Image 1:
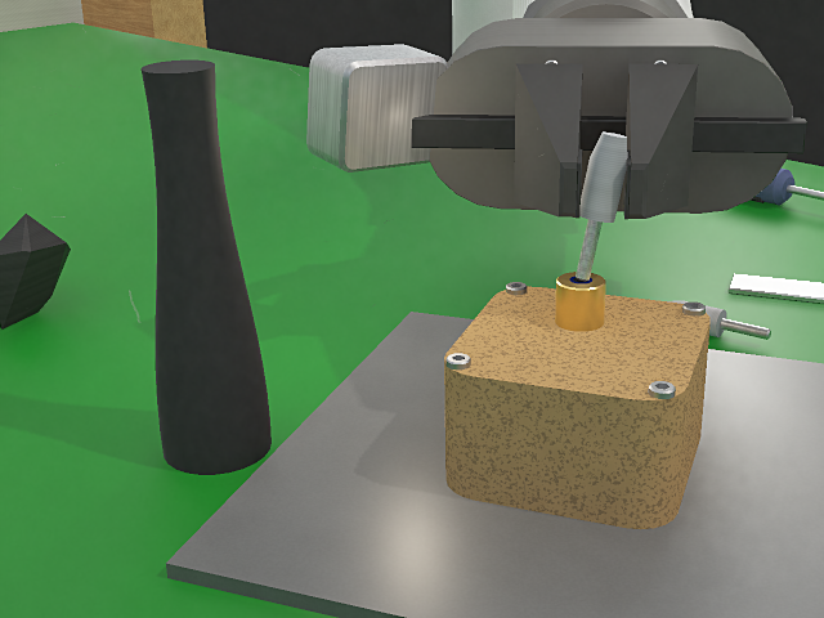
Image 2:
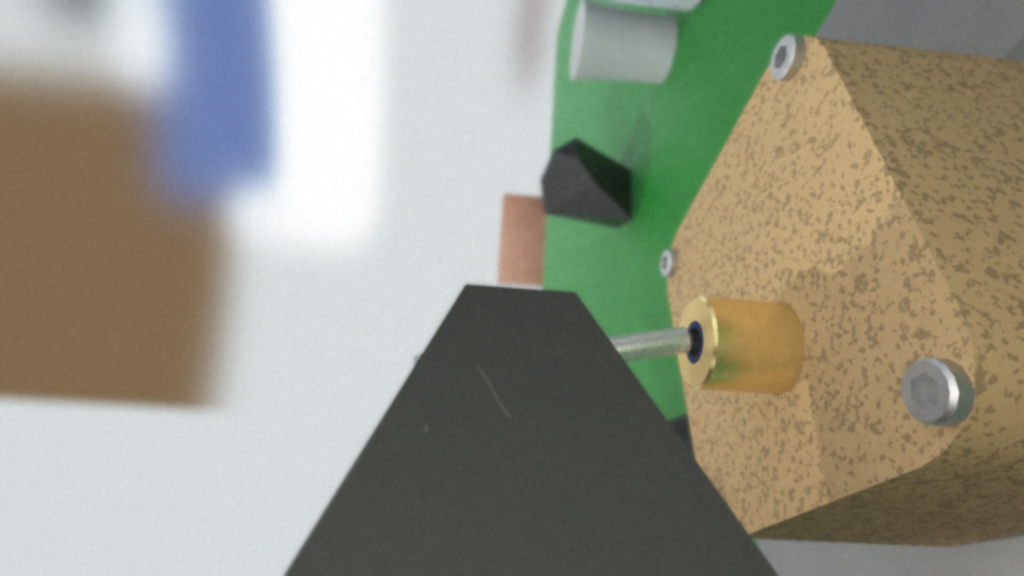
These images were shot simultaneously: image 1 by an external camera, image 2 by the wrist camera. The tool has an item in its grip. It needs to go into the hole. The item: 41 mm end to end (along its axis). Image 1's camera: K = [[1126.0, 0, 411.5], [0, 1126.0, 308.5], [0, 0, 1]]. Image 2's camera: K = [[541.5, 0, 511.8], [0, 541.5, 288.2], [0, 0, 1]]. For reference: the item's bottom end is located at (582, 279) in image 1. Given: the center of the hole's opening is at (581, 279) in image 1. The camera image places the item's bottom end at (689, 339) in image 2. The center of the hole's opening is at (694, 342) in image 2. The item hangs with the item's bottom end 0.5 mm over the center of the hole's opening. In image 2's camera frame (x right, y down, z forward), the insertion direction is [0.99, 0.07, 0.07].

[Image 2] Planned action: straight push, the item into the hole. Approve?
No. Tilt the item's back end 12° up in the image and 3° closer to the camera, pivoting on its tip. Move the item 1 mm closer to the camera. Then push it straight in.
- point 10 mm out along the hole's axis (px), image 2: (628, 337)
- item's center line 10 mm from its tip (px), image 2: (624, 348)
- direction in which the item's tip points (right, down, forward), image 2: [0.99, -0.14, 0.04]
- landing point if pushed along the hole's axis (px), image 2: (692, 339)
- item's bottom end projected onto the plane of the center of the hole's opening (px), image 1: (582, 281)
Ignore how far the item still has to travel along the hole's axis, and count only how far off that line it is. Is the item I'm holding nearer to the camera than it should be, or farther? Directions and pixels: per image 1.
It's nearer than it should be.
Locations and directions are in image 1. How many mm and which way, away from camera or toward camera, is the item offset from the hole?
1 mm toward the camera.
